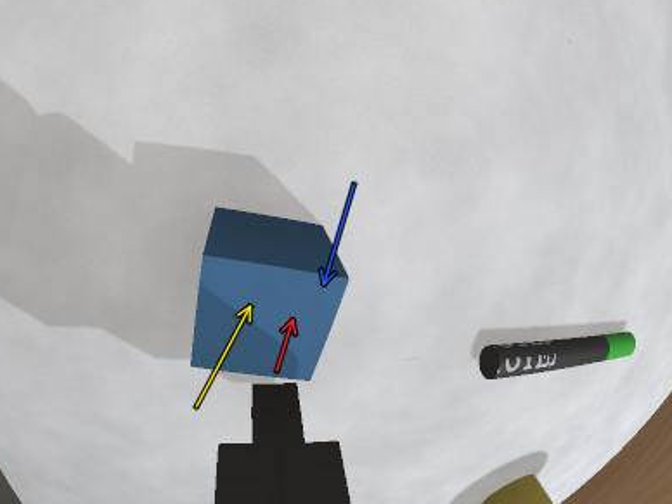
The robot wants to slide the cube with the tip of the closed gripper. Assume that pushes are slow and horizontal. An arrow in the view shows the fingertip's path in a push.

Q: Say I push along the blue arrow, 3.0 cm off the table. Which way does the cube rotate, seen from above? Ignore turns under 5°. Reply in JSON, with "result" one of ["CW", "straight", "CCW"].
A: {"result": "CW"}
